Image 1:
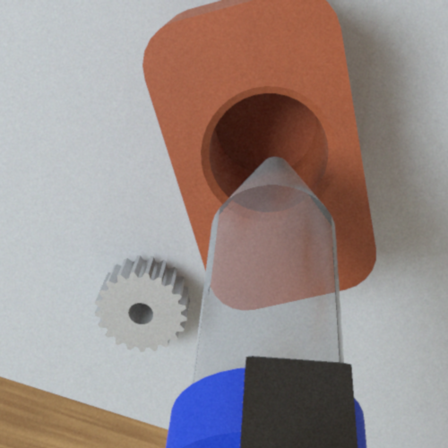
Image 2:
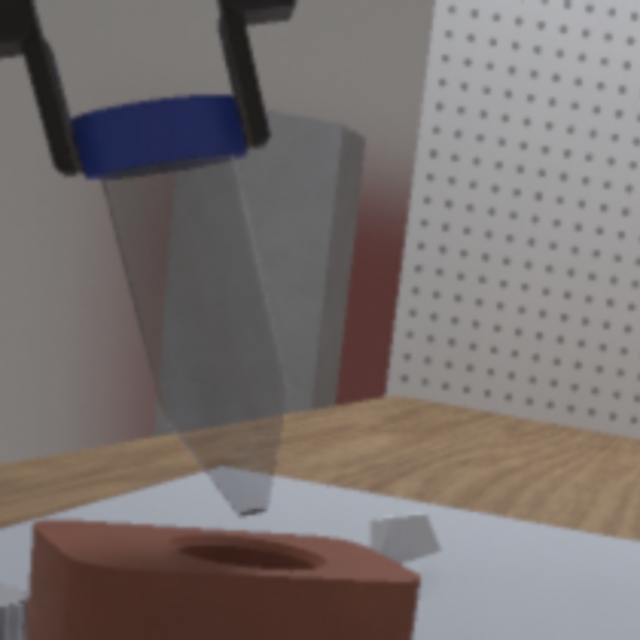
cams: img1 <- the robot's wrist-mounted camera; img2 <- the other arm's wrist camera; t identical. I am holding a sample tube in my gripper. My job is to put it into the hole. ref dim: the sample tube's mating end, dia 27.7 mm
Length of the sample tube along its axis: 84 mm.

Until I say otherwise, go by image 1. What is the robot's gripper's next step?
Swing the sample tube's back end 5 degrees right and 19 degrees towards the camera, pivoting on its tip. Then slide it straight in.
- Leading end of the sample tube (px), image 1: [275, 168]
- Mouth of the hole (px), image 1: [268, 157]
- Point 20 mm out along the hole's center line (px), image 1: [271, 181]
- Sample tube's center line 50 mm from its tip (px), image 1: [270, 321]
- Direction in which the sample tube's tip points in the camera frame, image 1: [0.04, -0.76, 0.65]
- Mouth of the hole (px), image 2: [248, 552]
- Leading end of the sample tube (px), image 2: [252, 512]
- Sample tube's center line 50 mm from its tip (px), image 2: [196, 282]
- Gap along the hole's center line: 9 mm
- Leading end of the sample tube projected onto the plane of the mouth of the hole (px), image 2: [248, 553]
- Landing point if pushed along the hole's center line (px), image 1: [274, 158]
